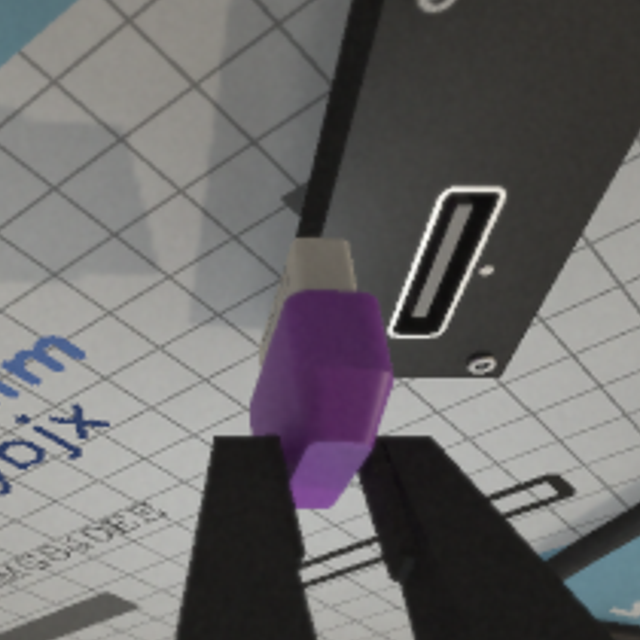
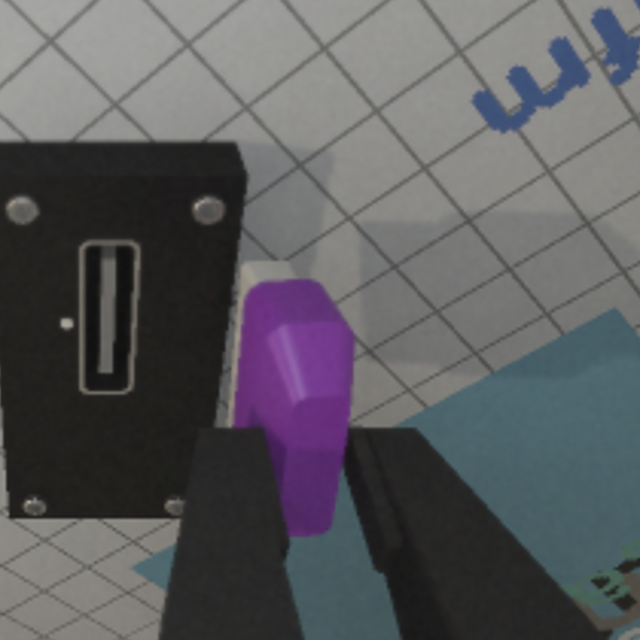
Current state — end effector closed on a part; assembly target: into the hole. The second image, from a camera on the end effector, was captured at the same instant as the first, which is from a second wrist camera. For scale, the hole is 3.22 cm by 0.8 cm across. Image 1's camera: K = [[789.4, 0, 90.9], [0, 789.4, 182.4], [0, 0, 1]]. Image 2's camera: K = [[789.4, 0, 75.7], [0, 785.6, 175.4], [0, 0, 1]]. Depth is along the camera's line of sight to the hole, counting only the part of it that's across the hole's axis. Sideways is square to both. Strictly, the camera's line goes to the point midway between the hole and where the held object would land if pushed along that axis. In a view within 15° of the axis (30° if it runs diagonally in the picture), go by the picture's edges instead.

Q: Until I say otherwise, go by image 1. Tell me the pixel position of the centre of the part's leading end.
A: (298, 300)
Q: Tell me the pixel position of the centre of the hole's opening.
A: (441, 268)
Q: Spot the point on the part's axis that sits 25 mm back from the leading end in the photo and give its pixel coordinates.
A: (320, 465)
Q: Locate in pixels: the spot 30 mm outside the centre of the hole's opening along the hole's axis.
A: (521, 442)
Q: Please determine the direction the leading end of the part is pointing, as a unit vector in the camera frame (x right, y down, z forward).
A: [0.06, -0.76, 0.65]
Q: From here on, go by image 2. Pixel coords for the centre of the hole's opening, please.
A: (107, 322)
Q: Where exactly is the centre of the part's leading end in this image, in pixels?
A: (256, 347)
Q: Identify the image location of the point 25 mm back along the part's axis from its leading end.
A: (308, 460)
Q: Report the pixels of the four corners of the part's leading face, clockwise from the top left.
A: (241, 261), (289, 259), (270, 425), (226, 427)
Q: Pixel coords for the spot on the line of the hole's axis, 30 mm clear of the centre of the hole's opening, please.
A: (115, 475)
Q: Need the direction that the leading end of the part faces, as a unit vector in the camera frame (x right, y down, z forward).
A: [-0.06, -0.39, 0.92]
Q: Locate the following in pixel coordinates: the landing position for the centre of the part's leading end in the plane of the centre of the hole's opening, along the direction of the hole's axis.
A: (249, 321)
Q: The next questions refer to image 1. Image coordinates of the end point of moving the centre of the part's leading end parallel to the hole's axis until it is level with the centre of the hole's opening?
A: (290, 269)
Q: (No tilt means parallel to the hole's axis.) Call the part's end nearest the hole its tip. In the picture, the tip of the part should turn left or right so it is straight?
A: left
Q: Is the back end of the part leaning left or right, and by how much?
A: Left, 7°
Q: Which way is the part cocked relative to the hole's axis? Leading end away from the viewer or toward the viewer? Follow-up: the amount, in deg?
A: toward, 6 deg
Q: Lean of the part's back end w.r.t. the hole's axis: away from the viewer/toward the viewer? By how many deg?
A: away, 6 deg
